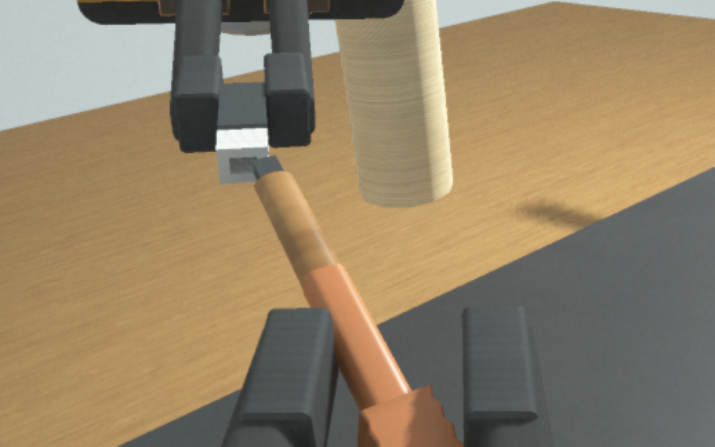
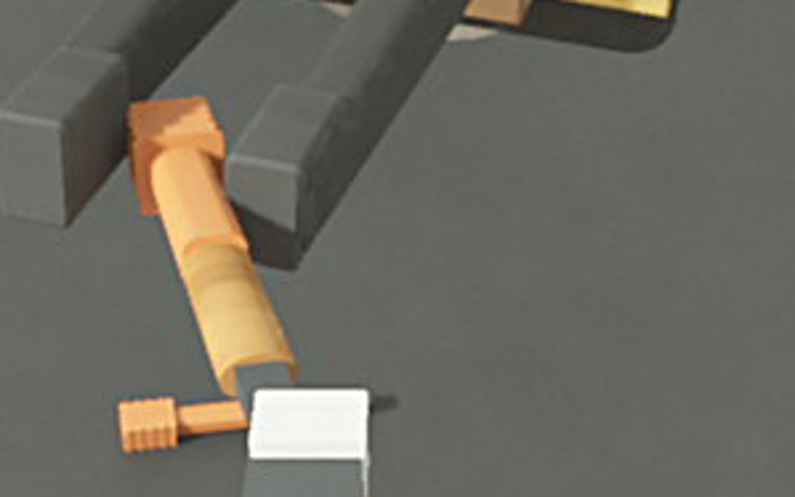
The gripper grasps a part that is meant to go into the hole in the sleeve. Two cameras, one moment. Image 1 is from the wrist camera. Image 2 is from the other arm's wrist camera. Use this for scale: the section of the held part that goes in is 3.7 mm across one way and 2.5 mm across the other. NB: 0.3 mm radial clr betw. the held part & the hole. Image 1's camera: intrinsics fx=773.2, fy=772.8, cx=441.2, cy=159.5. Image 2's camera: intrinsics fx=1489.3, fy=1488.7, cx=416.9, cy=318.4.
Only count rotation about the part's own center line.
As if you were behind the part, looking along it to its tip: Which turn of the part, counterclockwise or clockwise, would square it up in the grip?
Counterclockwise
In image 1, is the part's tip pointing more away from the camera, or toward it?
Away
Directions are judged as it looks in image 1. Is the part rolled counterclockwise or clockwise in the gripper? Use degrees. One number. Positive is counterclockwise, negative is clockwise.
-8
